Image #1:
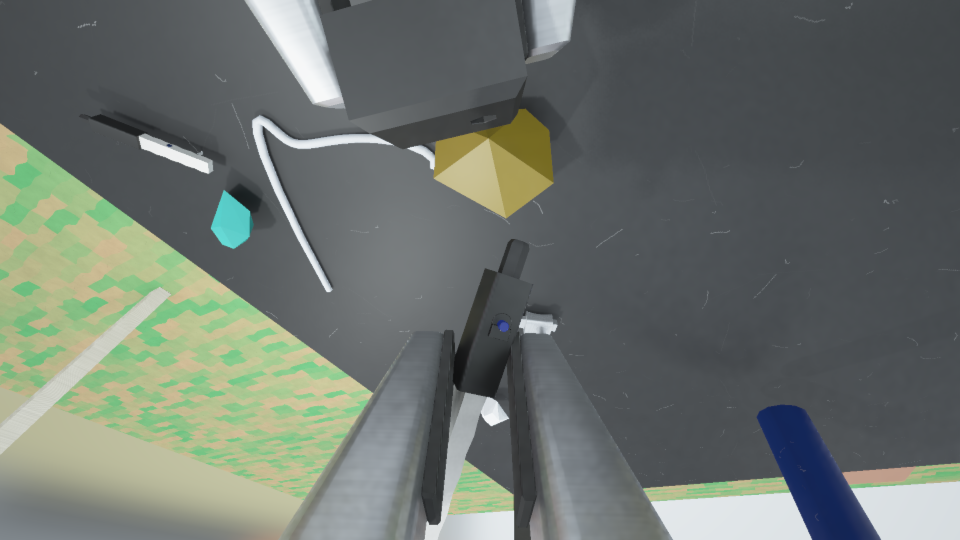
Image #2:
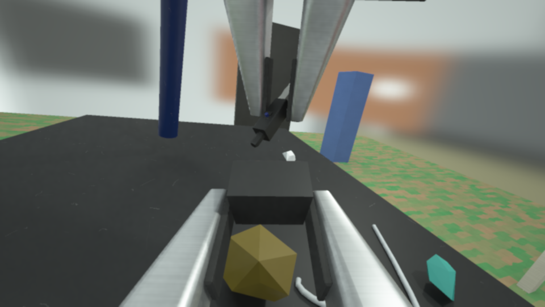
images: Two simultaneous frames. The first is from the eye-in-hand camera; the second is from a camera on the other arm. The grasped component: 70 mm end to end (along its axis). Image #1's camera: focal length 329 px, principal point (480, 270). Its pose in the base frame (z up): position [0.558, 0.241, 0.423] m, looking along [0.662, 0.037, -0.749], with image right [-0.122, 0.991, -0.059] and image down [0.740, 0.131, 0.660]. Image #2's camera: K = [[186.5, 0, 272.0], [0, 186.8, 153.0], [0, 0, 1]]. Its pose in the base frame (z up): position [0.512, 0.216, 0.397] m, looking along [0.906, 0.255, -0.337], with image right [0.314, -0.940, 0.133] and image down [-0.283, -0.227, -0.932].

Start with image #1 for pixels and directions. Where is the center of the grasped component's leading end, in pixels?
(520, 241)
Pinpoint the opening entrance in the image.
(484, 119)
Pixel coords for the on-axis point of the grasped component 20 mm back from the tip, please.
(489, 330)
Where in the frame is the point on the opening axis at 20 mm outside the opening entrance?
(505, 229)
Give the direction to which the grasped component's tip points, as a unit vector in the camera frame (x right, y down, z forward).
[0.32, -0.95, 0.00]
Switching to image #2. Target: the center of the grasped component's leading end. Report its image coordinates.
(253, 145)
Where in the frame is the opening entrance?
(254, 175)
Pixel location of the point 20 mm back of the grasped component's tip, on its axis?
(272, 119)
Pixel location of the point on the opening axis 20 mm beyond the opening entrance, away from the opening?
(257, 141)
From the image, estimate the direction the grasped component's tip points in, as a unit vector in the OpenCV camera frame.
[-0.50, 0.76, -0.41]
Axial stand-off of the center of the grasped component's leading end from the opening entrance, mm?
24 mm
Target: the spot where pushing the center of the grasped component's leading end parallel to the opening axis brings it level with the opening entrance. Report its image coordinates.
(249, 184)
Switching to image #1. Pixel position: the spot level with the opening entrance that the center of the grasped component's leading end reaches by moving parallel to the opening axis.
(498, 124)
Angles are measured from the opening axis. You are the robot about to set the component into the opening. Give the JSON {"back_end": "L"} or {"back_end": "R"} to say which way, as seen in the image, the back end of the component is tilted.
{"back_end": "L"}
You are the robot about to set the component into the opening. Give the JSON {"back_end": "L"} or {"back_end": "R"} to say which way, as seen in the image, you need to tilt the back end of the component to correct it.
{"back_end": "R"}
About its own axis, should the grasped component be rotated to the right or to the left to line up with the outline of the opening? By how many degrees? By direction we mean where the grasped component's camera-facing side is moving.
19.6 degrees left
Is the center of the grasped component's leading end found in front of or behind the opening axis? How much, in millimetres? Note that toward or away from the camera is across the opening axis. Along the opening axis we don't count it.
7 mm behind
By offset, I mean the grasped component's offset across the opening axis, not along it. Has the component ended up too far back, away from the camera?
Yes
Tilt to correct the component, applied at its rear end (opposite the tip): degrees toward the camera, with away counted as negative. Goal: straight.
-15.7°
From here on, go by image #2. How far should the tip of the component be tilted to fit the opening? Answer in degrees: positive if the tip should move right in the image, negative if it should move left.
+28.0°
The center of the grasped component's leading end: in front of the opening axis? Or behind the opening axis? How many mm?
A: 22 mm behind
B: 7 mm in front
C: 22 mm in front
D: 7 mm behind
D
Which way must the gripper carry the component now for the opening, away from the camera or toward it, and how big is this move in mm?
Toward the camera, 7 mm.
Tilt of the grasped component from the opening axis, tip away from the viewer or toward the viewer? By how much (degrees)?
18.2 degrees away
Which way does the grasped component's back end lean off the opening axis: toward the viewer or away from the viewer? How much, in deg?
18.2 degrees toward
